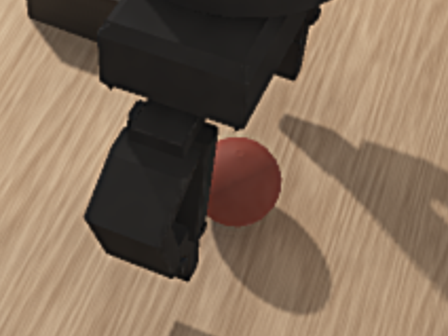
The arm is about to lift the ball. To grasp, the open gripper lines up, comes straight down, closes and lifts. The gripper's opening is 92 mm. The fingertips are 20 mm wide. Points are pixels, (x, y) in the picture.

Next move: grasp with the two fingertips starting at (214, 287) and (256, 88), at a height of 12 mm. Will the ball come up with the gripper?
Yes.
